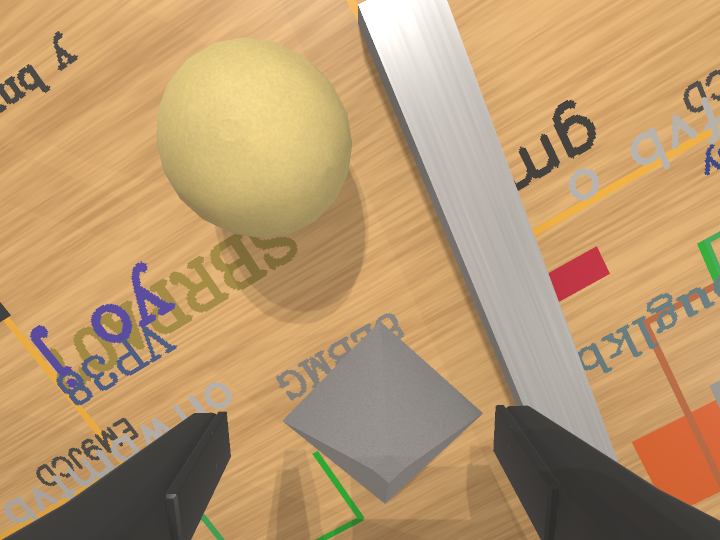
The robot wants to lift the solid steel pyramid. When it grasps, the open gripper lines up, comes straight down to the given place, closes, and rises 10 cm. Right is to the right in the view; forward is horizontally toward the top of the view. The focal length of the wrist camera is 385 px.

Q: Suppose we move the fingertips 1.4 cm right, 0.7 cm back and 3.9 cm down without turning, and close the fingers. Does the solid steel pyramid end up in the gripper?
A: No.

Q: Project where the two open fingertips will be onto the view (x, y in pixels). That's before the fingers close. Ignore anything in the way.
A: [305, 383] and [491, 379]

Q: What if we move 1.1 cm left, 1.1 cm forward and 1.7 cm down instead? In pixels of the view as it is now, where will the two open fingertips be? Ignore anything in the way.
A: [206, 364] and [435, 359]

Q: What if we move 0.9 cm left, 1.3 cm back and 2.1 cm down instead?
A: [223, 431] and [437, 426]
